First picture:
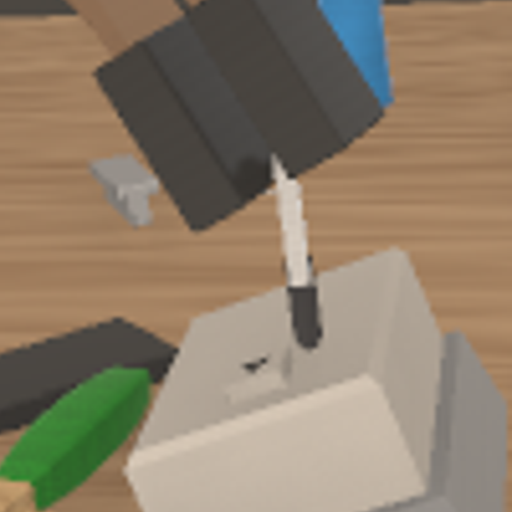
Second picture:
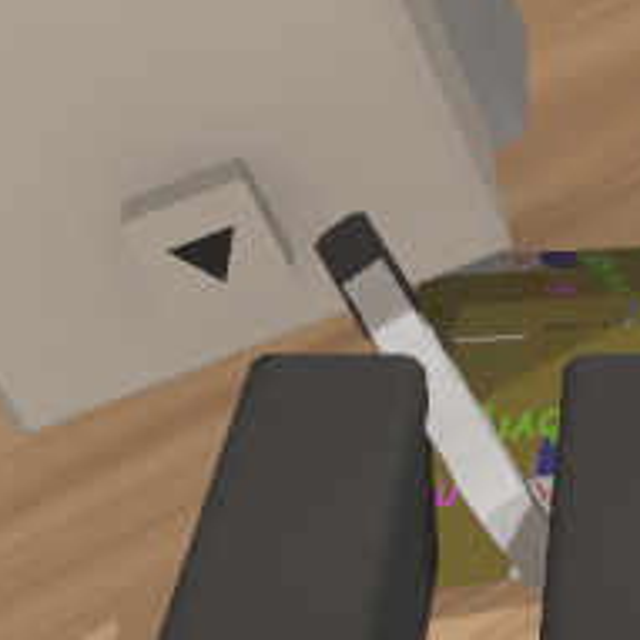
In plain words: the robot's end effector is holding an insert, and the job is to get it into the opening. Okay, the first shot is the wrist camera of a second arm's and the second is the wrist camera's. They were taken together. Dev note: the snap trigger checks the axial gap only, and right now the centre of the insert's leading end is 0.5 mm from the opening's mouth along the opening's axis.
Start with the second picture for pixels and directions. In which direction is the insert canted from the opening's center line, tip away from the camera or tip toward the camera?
Away

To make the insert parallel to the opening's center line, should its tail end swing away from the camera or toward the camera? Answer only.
Away

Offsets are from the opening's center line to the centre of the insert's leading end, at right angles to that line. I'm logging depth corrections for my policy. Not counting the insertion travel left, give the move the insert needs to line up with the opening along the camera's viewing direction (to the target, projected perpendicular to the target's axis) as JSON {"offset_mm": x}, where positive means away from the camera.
{"offset_mm": 1}

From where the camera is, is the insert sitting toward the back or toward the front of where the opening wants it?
front

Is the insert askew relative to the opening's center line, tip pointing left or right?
Left

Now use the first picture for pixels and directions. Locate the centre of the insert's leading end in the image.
(309, 348)

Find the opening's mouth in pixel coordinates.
(255, 365)

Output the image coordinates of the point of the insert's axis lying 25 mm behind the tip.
(288, 189)

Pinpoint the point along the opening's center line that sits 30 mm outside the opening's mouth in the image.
(177, 189)

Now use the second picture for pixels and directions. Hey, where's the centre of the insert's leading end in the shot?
(341, 230)

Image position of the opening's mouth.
(208, 253)

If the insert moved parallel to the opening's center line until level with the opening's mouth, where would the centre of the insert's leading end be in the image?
(341, 226)

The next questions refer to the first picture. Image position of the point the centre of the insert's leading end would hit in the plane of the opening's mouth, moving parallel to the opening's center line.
(310, 351)
